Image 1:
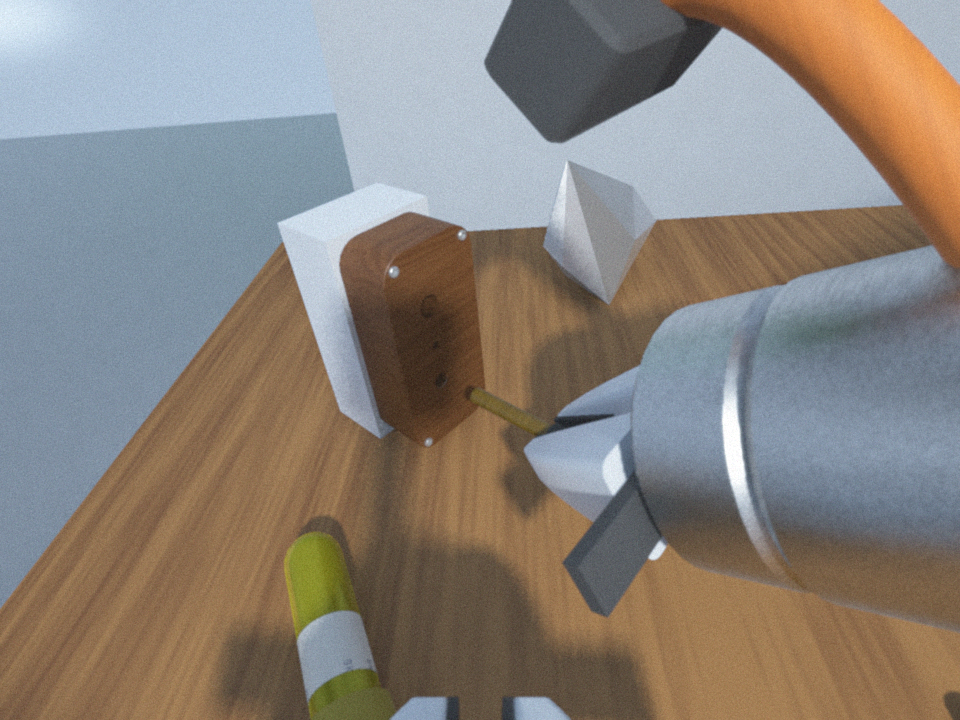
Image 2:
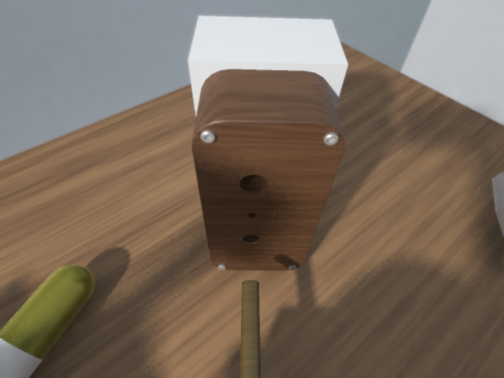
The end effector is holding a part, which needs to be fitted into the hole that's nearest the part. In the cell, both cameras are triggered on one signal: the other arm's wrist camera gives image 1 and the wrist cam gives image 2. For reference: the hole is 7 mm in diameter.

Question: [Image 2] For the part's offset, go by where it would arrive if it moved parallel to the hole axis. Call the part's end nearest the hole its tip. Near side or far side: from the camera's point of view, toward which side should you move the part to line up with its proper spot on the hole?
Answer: Far side
